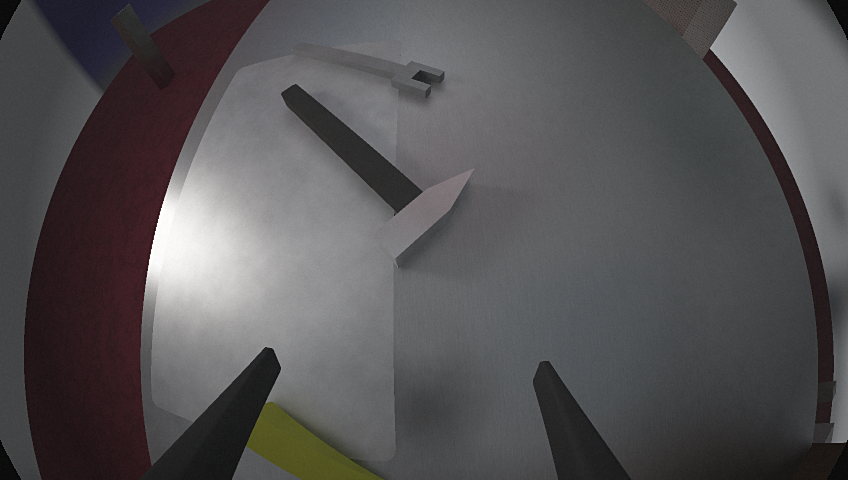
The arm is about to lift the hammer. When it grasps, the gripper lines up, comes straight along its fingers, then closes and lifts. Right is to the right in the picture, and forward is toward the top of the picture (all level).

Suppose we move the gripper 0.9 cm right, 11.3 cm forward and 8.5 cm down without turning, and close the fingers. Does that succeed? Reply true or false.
false

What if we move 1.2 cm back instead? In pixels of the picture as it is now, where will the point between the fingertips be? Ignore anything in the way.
(401, 403)

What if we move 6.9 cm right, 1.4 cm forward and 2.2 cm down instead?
(547, 334)

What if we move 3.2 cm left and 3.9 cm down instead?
(349, 363)

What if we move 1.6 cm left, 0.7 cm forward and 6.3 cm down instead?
(384, 352)

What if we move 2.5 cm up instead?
(394, 380)

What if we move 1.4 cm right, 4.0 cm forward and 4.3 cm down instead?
(434, 294)

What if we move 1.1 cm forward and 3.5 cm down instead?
(408, 345)

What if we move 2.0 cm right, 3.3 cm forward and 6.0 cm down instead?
(444, 310)
